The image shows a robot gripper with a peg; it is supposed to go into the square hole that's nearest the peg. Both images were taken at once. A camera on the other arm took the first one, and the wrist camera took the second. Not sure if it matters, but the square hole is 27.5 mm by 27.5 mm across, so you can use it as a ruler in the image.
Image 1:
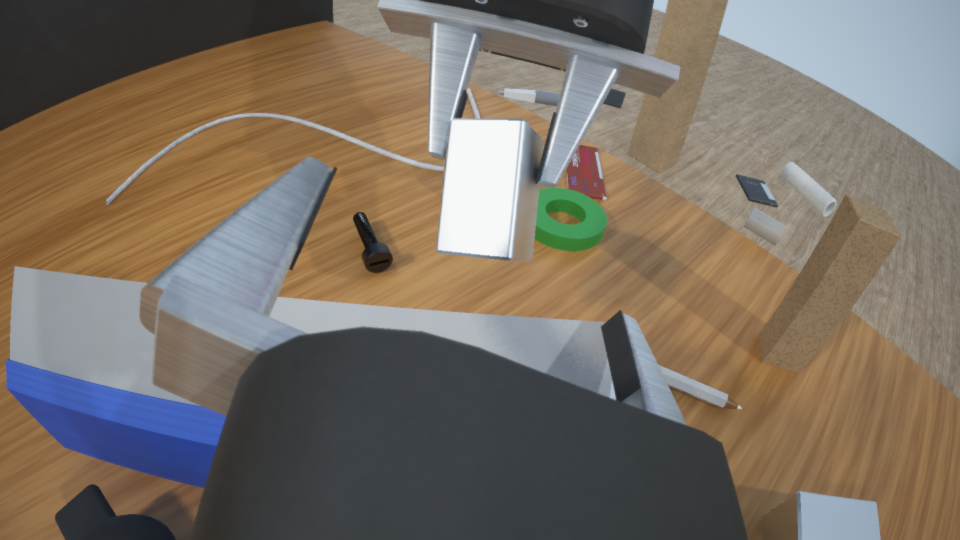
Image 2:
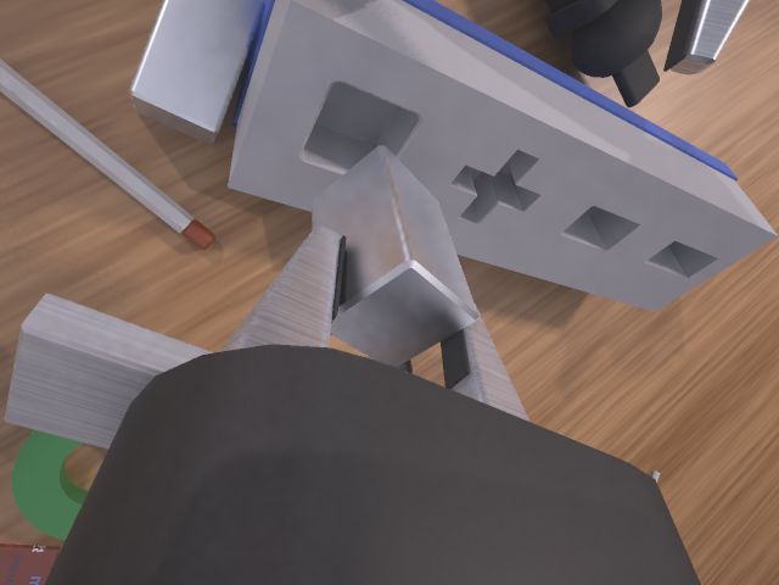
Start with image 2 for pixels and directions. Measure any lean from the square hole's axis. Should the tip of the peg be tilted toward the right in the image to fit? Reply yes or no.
yes
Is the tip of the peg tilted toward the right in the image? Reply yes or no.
no
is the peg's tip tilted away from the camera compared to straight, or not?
yes
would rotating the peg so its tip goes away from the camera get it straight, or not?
no
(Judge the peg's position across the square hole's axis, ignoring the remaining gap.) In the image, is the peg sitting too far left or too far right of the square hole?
Right
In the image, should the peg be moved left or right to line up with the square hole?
Left
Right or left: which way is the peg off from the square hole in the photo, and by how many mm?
Right, 3 mm
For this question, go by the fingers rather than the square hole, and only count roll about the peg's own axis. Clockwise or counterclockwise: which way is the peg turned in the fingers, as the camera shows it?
clockwise
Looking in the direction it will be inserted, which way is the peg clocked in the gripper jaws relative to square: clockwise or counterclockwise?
Clockwise
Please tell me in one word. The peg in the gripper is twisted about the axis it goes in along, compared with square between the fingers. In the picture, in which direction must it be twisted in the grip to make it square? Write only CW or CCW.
CCW
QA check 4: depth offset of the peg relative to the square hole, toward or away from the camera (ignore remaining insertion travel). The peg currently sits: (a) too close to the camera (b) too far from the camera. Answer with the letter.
b
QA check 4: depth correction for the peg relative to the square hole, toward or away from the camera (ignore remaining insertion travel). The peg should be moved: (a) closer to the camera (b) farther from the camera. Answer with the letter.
a
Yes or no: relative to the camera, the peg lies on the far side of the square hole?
Yes
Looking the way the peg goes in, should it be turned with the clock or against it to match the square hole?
Against it
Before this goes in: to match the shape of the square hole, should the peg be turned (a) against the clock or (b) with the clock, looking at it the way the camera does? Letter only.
a
